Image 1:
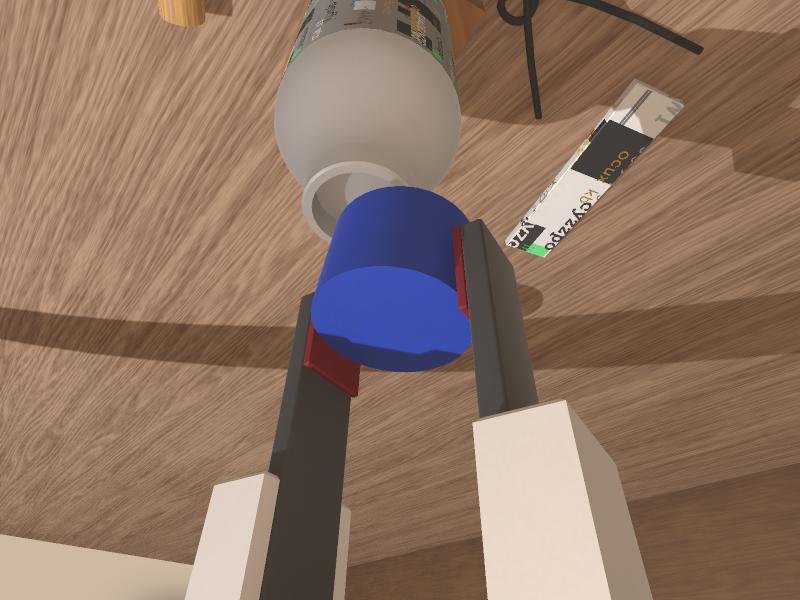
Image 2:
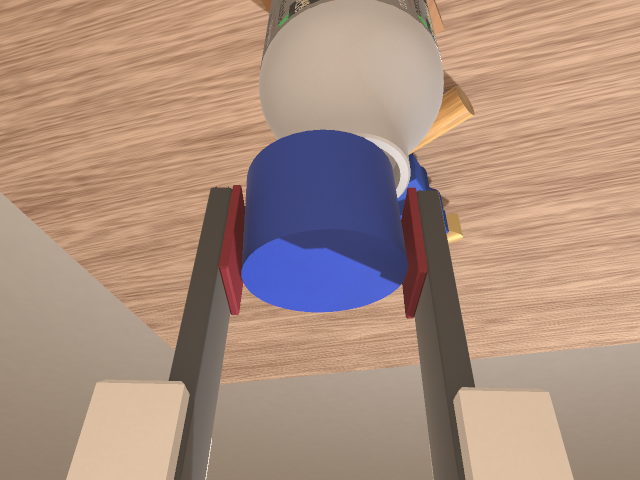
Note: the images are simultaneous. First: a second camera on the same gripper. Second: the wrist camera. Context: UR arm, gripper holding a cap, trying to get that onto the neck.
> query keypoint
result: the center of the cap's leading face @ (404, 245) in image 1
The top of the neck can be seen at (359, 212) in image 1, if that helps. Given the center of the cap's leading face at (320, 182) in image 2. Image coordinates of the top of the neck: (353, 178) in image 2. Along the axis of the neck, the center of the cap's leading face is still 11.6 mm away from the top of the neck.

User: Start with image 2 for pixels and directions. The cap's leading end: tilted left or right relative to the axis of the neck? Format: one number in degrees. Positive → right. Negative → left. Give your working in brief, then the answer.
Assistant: Leading end at (320, 182)
30 mm back along its center line: (324, 273)
If it were straight, that would be at (318, 267)
The difference has a component of 6.4 px right
At about 3.98 px/mm, that's 6.4 / 3.98 = 1.6 mm
Its back end leans asin(1.6 / 30) = 3° that way, so its leading end points left
Answer: -3
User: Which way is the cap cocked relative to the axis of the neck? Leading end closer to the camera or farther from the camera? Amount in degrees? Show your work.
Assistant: Leading end at (320, 182)
30 mm back along its center line: (324, 273)
If it were straight, that would be at (318, 267)
The difference has a component of 6.3 px farther from the camera
At about 2.31 px/mm, that's 6.3 / 2.31 = 2.7 mm
Its back end leans asin(2.7 / 30) = 5° that way, so its leading end points closer to the camera
Answer: Closer, 5°
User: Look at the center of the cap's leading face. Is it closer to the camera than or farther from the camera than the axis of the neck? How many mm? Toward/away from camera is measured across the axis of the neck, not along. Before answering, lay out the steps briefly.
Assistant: Image 2: leading end at (320, 182), neck at (353, 178)
Image 1: leading end at (404, 245), neck at (359, 212)
Let g be the gap along the axis, d the offset away from image 2's camera, and s the offset to the right in image 2
s ≈ -10.1 mm
In image 2 it looks 0.5 mm out along the axis: 0.7 g + 0.71 d + 0.03 s = 0.5
In image 1 it looks 7.9 mm out along the axis: 0.65 g - 0.55 d + 0.52 s = 7.9
Solving: g = 11.6 mm, d = -10.3 mm
Answer: Closer, 10.3 mm
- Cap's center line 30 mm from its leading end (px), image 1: (392, 323)
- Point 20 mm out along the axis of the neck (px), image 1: (354, 258)
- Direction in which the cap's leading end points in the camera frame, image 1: [0.12, -0.74, 0.67]
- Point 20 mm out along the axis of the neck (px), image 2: (355, 227)
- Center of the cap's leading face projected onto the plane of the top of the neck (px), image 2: (320, 155)
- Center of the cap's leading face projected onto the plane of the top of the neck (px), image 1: (405, 219)
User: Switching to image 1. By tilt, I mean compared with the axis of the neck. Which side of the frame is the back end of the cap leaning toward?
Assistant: Left
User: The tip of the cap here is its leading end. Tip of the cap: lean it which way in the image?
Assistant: Left
